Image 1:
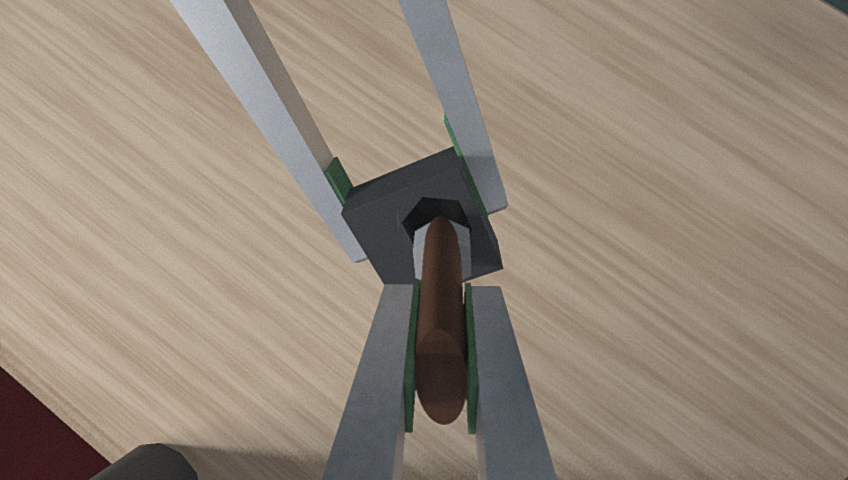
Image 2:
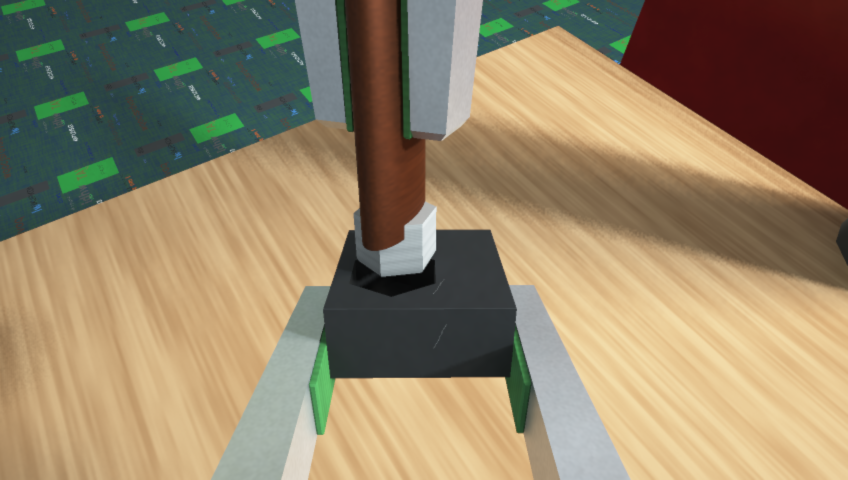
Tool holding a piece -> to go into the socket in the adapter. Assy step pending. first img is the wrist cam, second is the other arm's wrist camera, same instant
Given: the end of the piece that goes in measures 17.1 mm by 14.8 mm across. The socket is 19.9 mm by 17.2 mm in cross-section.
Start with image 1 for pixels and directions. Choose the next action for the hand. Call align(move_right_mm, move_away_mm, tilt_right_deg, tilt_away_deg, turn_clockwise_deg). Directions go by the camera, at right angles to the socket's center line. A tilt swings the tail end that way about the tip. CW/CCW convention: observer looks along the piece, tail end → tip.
align(-1.6, -4.9, 1, 3, -20)
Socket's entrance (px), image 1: [437, 226]
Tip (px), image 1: [442, 242]
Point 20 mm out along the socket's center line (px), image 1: [437, 268]
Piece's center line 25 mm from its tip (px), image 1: [442, 294]
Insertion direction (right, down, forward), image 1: [0.02, -0.54, 0.84]
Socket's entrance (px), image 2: [393, 271]
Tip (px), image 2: [396, 257]
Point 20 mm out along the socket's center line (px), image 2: [391, 178]
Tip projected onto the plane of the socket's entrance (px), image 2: [397, 259]
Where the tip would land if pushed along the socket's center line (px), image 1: [442, 240]
